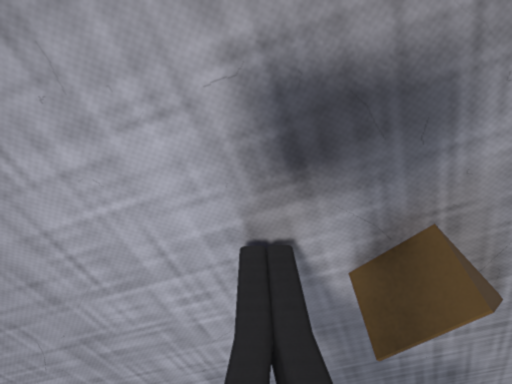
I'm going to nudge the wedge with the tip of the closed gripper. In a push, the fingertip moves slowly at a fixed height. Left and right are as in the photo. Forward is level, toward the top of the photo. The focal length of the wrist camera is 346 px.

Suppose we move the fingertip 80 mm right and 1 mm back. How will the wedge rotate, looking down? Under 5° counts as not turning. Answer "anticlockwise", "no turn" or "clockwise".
clockwise

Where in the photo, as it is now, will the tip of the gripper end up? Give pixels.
(478, 258)

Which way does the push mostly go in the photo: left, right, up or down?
right

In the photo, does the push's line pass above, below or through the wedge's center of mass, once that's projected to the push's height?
Above it

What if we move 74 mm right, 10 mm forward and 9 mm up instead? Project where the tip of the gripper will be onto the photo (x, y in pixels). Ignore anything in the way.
(489, 257)

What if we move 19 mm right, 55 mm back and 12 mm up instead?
(308, 366)
